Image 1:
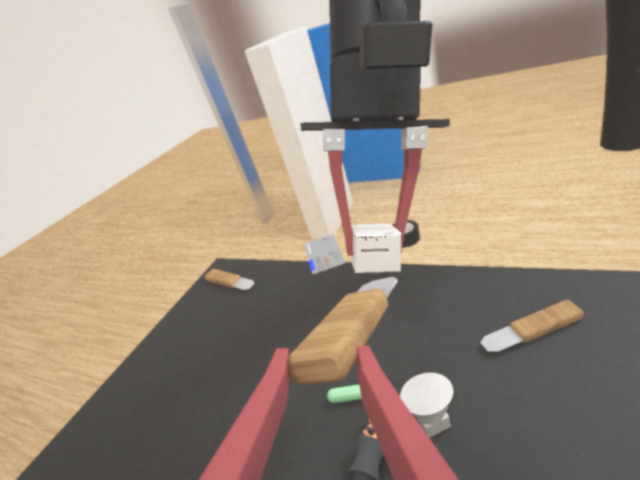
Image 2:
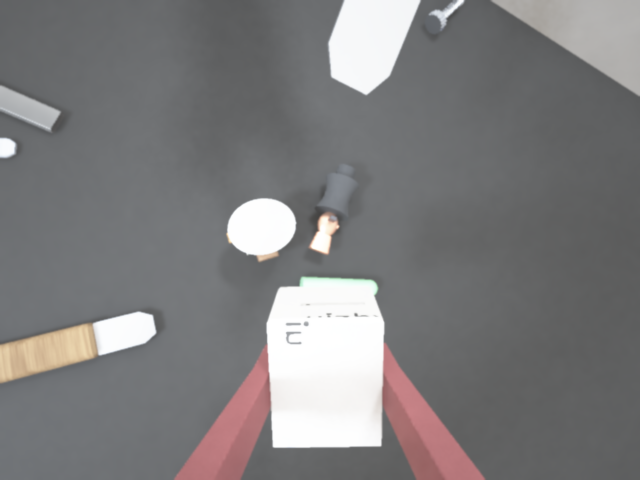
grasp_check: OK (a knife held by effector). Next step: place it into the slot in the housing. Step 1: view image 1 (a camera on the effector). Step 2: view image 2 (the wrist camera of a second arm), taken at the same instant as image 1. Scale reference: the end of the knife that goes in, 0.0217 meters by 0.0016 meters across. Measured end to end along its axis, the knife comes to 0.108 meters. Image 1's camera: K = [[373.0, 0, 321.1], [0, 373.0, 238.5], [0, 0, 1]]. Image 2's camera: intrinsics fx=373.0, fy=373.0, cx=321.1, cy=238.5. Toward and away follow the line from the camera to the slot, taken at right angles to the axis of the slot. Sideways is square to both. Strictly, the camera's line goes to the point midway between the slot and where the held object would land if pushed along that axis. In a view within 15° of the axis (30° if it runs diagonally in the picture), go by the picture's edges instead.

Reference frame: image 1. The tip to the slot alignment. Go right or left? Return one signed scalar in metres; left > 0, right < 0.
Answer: -0.0057
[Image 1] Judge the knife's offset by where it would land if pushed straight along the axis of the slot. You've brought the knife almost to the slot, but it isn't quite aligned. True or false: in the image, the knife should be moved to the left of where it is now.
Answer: False
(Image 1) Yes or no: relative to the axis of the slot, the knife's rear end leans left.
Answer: Yes
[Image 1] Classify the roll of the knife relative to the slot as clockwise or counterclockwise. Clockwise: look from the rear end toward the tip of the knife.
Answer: Counterclockwise
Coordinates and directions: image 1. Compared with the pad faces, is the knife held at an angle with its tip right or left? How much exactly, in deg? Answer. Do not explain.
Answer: 23° right
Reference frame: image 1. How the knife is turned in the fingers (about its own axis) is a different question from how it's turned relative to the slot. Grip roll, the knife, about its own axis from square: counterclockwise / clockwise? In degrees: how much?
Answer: 18° counterclockwise
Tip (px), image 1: (382, 279)
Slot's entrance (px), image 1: (375, 250)
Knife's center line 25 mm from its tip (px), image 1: (372, 293)
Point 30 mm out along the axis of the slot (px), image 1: (381, 260)
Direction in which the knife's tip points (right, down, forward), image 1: [0.38, -0.21, 0.90]
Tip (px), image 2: (349, 86)
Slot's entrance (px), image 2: (332, 303)
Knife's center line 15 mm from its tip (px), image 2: (368, 37)
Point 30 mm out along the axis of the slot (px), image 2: (331, 218)
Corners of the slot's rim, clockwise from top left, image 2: (300, 302), (364, 301), (365, 304), (300, 305)
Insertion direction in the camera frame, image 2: [0.02, 0.98, 0.21]
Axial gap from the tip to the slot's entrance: 0.0715 m
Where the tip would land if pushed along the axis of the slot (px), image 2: (349, 302)
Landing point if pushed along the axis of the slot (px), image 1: (367, 251)
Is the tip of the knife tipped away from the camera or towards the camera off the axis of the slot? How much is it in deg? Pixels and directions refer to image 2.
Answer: 1° towards
